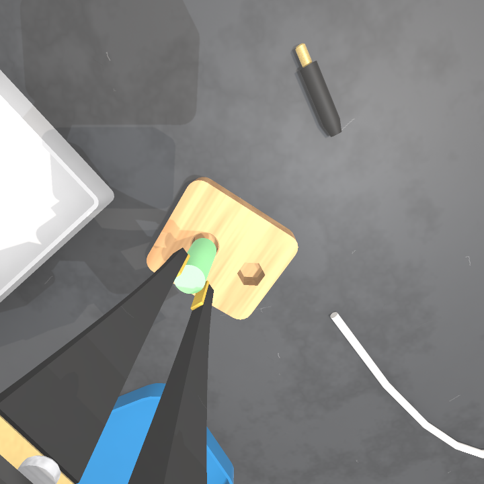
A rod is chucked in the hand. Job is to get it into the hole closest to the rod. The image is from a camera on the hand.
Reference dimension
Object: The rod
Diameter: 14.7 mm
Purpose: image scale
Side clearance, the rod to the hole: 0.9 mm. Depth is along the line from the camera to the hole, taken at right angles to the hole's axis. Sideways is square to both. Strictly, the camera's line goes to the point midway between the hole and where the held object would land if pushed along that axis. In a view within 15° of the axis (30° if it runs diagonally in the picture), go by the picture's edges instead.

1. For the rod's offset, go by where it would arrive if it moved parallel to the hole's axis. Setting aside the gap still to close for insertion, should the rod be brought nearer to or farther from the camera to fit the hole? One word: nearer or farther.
farther
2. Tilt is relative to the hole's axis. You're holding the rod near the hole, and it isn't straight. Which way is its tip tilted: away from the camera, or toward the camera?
toward
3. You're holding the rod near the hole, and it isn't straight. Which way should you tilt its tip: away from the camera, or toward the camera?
away
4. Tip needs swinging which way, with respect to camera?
Away from the camera.
